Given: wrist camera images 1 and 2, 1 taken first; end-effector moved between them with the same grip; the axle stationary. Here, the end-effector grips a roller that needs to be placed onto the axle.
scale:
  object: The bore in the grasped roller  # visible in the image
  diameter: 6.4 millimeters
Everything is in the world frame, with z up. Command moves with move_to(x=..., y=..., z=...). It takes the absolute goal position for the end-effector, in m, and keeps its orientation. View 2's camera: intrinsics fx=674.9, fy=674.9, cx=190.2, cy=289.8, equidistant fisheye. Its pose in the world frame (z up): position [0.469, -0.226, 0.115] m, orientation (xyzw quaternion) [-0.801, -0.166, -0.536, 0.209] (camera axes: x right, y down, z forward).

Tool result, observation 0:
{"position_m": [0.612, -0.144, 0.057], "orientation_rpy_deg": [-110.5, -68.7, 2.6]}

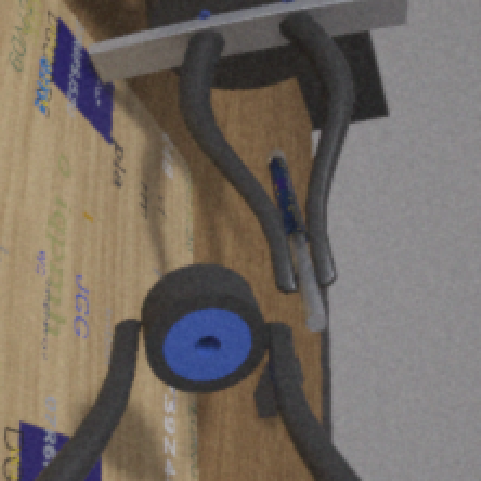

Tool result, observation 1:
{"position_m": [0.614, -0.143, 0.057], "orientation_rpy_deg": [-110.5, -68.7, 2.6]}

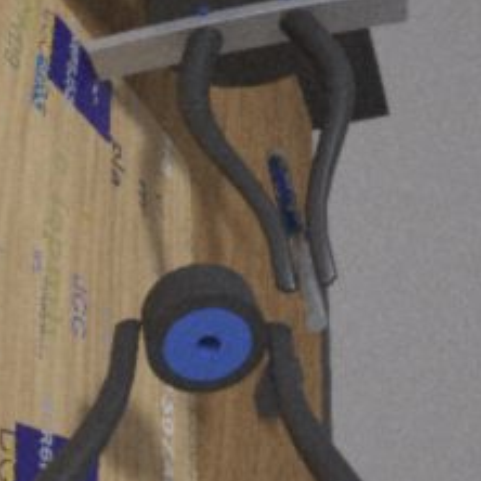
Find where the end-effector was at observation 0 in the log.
[0.612, -0.144, 0.057]
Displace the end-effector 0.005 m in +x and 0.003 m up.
move_to(x=0.619, y=-0.143, z=0.060)
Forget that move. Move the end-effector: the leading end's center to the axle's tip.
move_to(x=0.631, y=-0.142, z=0.086)
